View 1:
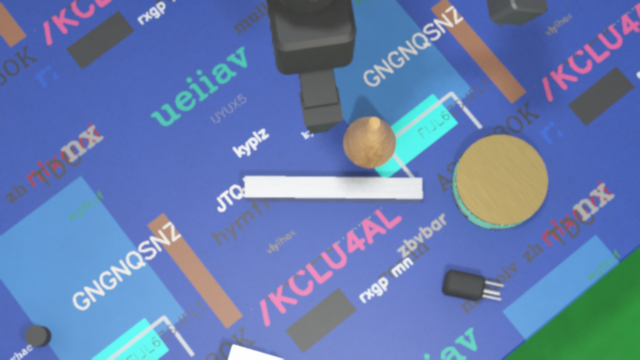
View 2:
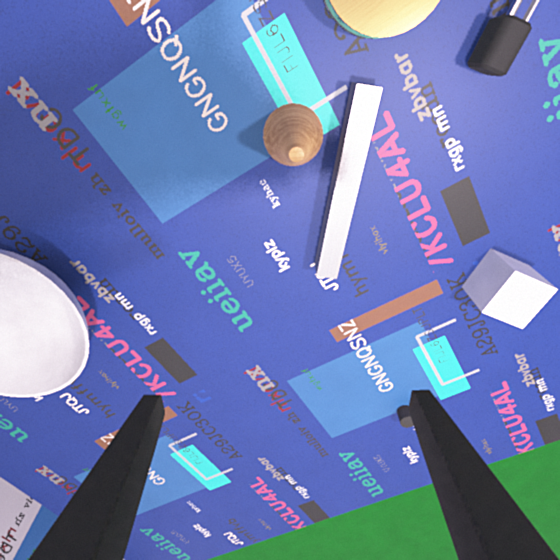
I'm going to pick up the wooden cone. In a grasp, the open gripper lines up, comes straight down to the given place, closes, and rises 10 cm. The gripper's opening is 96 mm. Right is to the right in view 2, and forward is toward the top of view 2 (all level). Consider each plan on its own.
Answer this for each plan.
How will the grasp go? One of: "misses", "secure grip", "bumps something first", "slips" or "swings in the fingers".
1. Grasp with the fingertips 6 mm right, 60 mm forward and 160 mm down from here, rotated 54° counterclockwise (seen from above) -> misses
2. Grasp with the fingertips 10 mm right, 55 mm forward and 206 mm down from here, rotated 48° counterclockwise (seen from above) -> secure grip
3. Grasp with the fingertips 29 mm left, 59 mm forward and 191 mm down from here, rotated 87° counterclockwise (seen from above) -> misses
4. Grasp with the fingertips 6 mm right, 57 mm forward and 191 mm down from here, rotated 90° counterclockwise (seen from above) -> secure grip
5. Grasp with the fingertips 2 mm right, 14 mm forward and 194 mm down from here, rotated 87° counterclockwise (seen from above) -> bumps something first
